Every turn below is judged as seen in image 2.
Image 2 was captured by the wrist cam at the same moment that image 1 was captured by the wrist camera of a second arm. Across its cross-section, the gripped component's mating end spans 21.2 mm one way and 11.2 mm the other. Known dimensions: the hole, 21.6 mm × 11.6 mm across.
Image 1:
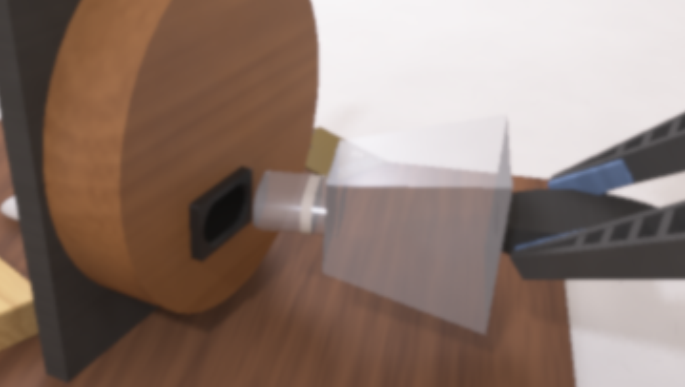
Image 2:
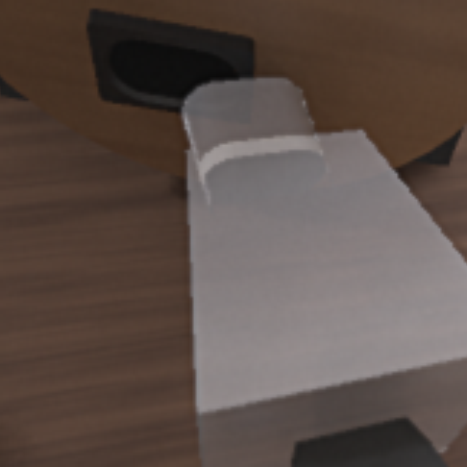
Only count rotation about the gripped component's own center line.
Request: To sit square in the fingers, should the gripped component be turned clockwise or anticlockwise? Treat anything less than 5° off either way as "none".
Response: anticlockwise
